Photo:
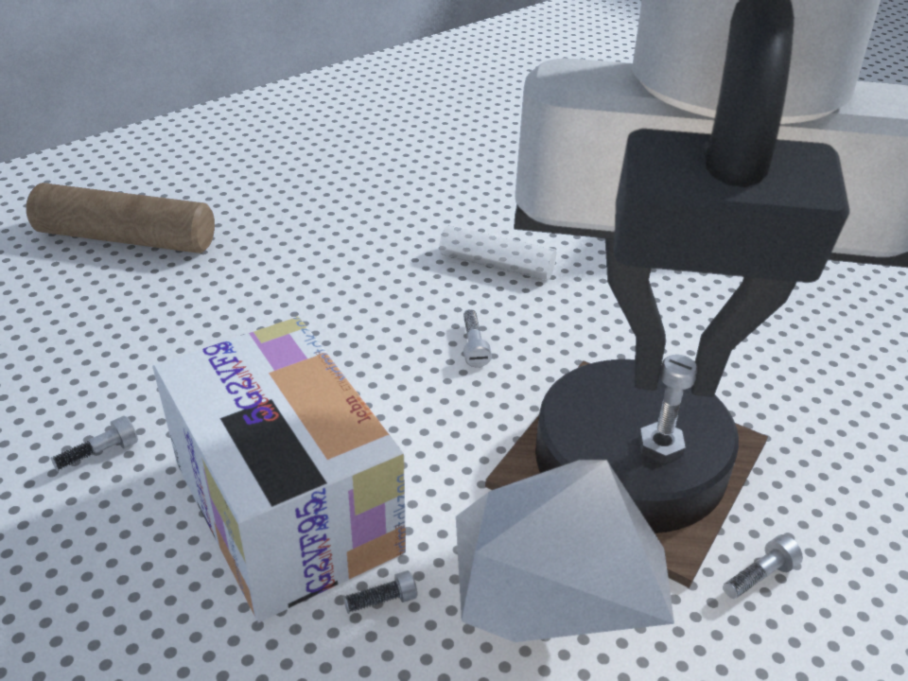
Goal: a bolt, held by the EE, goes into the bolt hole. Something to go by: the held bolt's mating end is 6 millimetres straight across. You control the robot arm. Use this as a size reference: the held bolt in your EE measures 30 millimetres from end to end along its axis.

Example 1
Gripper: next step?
It's lined up and straight, so slide it straight in.

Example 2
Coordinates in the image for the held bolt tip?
[665, 429]

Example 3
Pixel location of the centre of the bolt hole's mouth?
[662, 437]

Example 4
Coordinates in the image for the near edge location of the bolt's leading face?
[664, 435]

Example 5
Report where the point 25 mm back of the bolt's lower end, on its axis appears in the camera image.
[677, 375]

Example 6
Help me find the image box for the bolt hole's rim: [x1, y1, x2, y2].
[652, 430, 672, 445]

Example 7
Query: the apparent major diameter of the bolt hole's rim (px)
20 px

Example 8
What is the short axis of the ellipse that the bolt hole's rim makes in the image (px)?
14 px

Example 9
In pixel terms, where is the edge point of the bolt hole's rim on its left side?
[653, 435]

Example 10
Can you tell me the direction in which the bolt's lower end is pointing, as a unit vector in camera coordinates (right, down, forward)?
[-0.02, 0.77, 0.64]

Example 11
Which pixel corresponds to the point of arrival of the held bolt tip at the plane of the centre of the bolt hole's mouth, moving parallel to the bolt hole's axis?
[663, 437]

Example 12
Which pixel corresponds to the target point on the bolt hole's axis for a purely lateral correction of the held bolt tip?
[664, 429]

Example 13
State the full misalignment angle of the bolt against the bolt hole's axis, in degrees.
0°

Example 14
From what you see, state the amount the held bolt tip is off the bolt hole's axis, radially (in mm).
0.2 mm
